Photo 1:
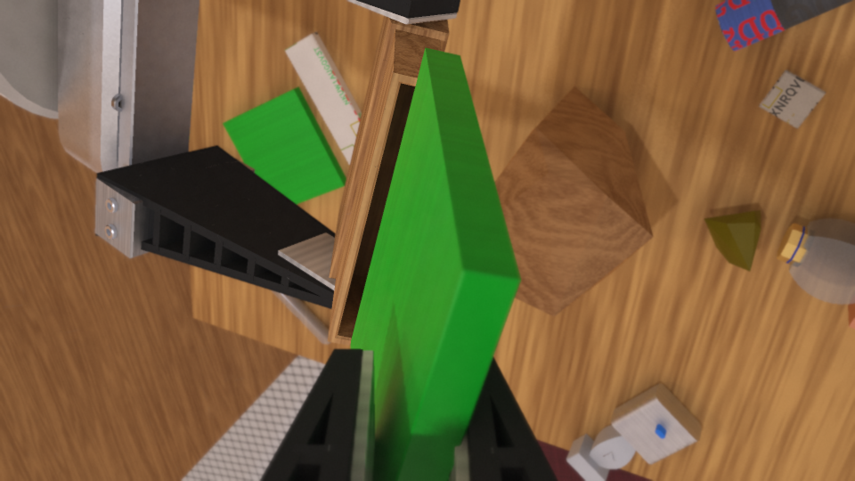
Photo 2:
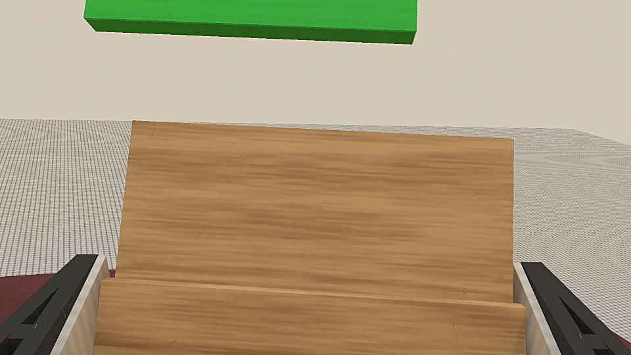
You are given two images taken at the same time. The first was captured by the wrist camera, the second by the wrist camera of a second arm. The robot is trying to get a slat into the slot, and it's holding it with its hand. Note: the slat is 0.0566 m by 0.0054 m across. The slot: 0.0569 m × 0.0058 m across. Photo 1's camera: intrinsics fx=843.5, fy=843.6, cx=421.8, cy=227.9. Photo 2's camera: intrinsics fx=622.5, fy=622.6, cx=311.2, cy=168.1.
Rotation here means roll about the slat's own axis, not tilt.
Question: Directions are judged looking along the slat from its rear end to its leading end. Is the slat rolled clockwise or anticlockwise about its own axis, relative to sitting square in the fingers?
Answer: Clockwise
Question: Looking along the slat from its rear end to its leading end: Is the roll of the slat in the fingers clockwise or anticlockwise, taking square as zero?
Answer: Clockwise
